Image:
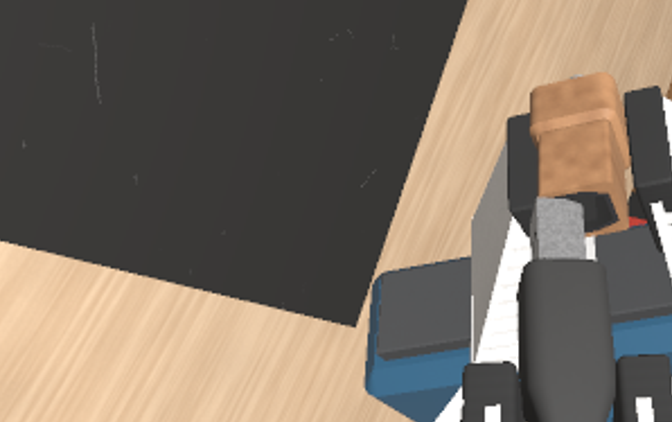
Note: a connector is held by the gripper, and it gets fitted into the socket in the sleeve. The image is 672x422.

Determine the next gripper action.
Tilt the connector's rear end 2 degrees to the left and 5 degrees nearer to the camera, pivoting on its tip. Turn it 26 degrees anticlockwise, as seen from its rear end. Shift the connector 4.6 mm to the right and 1.0 mm further from the camera. Then guide it straight in.

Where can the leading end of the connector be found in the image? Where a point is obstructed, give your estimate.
(555, 212)

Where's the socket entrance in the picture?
(584, 212)

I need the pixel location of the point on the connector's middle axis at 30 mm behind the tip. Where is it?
(567, 394)

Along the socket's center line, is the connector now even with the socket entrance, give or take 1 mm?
Yes

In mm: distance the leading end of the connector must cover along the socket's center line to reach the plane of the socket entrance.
0.5 mm

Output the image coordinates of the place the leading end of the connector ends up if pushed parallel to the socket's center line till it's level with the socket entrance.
(555, 209)

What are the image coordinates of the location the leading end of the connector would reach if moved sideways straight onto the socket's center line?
(585, 215)
